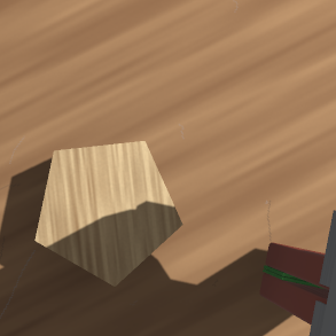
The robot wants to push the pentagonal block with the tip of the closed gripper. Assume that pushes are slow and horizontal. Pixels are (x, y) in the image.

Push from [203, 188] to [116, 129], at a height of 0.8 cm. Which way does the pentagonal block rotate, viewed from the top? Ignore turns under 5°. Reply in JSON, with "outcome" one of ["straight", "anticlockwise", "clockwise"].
{"outcome": "anticlockwise"}
